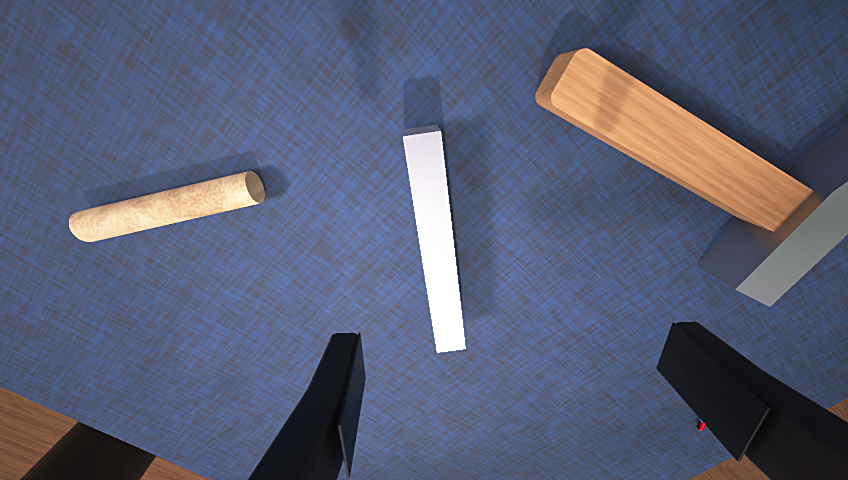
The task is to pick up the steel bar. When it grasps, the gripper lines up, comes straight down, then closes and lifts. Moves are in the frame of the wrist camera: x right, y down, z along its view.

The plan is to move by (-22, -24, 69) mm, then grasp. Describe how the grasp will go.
The fingers miss it, and close on air.

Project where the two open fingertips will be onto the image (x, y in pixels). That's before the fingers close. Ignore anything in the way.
(346, 268) and (535, 263)

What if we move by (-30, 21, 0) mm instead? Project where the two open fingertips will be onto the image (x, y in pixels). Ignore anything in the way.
(276, 416) and (578, 405)

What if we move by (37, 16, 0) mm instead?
(472, 403) and (770, 392)

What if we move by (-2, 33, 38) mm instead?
(374, 400) and (601, 392)

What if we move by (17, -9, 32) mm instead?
(414, 310) and (649, 303)
